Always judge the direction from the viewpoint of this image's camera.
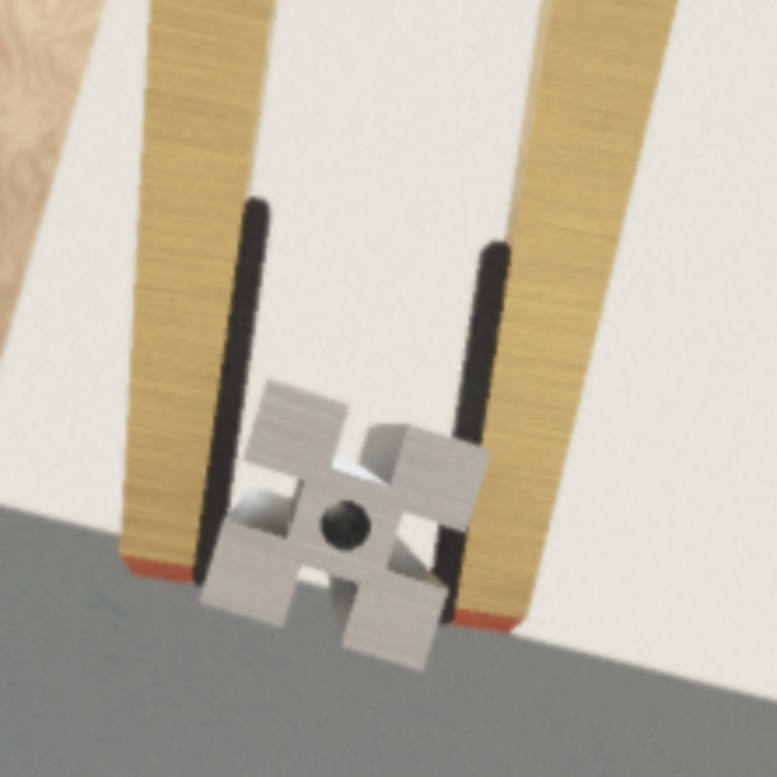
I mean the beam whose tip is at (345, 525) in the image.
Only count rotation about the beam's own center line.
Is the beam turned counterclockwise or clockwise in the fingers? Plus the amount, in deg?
Clockwise, 8.5°
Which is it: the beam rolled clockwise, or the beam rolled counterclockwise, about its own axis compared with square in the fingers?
Clockwise
